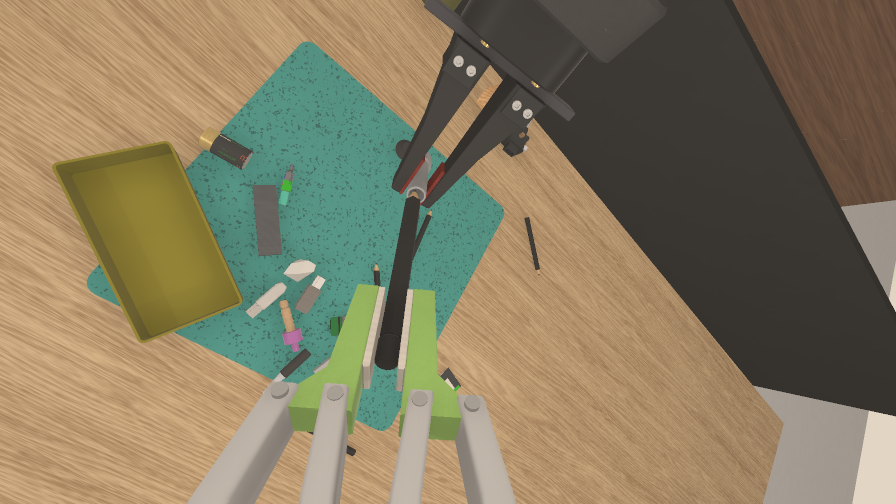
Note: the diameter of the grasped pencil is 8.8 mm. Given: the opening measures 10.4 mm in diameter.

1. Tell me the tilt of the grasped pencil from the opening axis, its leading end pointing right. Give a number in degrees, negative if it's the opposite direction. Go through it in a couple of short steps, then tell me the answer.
Leading end at (415, 190)
50 mm back along its center line: (404, 253)
If it were straight, that would be at (406, 250)
The difference has a component of 1.4 px left
At about 2.22 px/mm, that's 1.4 / 2.22 = 0.6 mm
Its back end leans asin(0.6 / 50) = 1° that way, so its leading end points right
Answer: 1
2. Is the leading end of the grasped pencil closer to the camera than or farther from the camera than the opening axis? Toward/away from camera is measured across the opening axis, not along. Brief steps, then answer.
Leading end at (415, 190), opening at (416, 195)
Gap along the axis ≈ 29.1 mm
Pushed straight in, it lands at (418, 165)
Its miss has a component of 30.4 px closer to the camera
Scale that way ≈ 1.38 px/mm
Offset = 30.4 / 1.38 = 22.0 mm
Answer: closer
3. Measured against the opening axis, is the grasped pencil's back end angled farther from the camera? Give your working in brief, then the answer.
If it were straight, the grasped pencil would be seen about 32° from end-on
It's seen about 35° from end-on
Its back end leans 35 - 32 = 3° farther from the camera, so its leading end points closer to the camera
Answer: yes
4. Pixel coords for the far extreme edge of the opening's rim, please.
(415, 202)
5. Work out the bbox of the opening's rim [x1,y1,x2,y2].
[408, 188, 424, 202]
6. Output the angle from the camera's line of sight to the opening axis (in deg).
33 deg
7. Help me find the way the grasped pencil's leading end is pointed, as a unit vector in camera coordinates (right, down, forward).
[0.03, -0.69, 0.72]
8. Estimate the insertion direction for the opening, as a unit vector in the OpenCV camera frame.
[0.01, -0.66, 0.75]
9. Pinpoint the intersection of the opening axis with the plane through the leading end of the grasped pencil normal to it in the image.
(412, 222)
